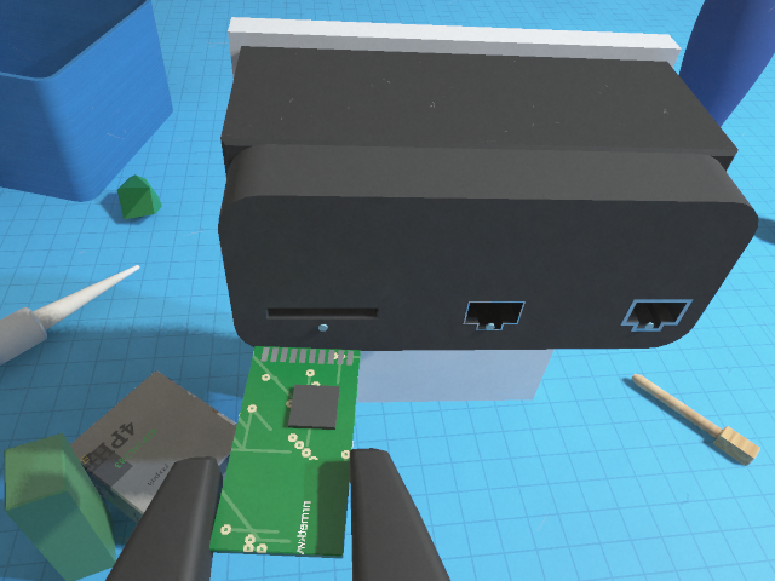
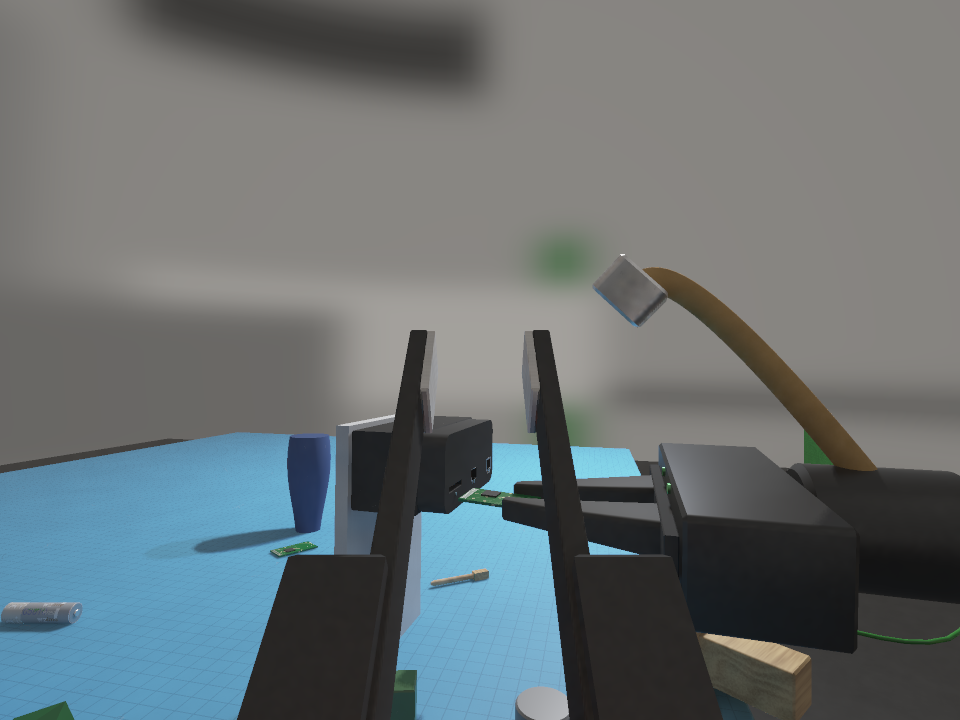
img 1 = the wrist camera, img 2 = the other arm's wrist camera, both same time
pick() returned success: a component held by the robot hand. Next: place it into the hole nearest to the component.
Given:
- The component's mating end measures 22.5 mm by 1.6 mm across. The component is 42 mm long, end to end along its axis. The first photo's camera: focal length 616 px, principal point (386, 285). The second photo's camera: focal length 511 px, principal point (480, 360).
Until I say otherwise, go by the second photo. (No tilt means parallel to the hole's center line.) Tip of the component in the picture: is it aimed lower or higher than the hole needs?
higher
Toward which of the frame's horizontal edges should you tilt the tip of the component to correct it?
Toward the bottom edge
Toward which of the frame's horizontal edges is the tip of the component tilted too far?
Toward the top edge
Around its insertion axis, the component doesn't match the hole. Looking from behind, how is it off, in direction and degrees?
Counter-clockwise by 3.3°
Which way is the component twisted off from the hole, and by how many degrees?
Counterclockwise, 3.3°
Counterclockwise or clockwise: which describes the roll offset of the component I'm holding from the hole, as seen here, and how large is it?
Counterclockwise, 3.3°.
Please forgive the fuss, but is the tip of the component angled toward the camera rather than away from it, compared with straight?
No
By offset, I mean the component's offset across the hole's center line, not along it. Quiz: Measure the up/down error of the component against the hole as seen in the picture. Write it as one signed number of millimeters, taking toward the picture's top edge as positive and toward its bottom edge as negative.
-4.2 mm
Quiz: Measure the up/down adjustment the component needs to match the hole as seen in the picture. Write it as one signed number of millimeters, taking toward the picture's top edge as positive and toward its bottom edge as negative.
+4.2 mm
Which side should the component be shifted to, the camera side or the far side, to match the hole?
The far side, 2.2 mm.
